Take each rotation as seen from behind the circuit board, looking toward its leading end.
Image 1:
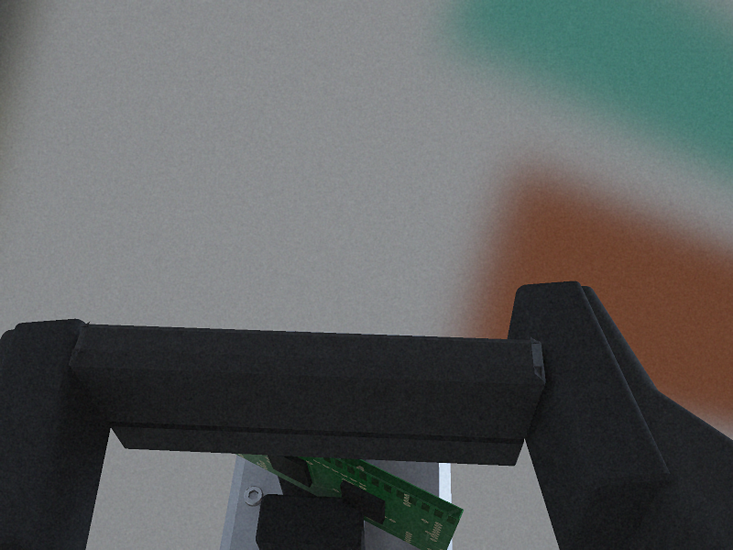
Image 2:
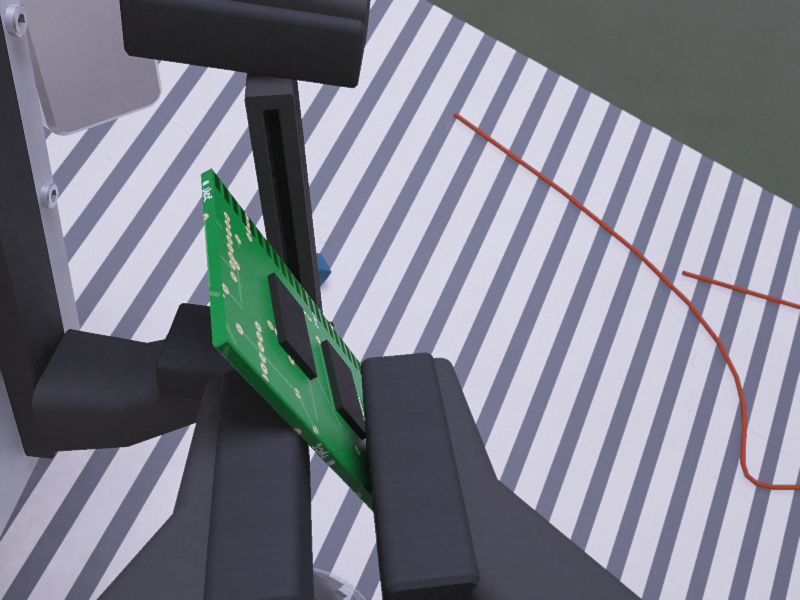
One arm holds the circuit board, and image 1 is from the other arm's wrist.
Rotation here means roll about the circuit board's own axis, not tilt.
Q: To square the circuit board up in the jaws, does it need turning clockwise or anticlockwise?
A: Clockwise
